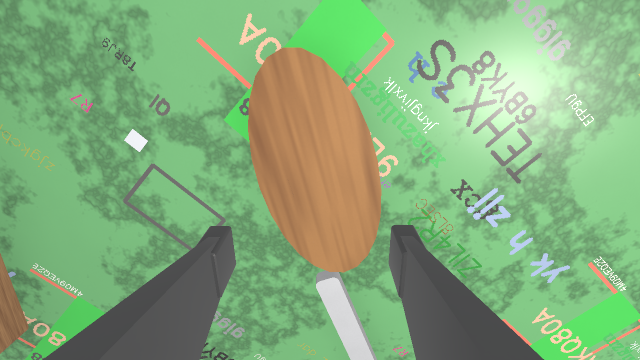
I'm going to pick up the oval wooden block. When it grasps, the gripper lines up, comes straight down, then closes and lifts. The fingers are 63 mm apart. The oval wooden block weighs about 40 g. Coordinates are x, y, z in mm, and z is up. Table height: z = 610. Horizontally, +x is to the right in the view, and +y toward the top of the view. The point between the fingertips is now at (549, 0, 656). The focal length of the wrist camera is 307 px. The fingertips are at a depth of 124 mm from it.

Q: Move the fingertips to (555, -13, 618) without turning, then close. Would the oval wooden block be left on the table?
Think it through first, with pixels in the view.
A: Open fingertips: (268, 227) and (385, 226)
Their height above the table: 8 mm
Way in: clear.
The fingers overlap it by 5 mm from their tips.
Width at the pads: 55 mm
Once gripped, the pads press on it about 15° from head-on.
Weight: about 40 g
Center of mass: (317, 170), 31 mm horizontally from the middle of where it's gripped
The pads can hold that.
Answer: No
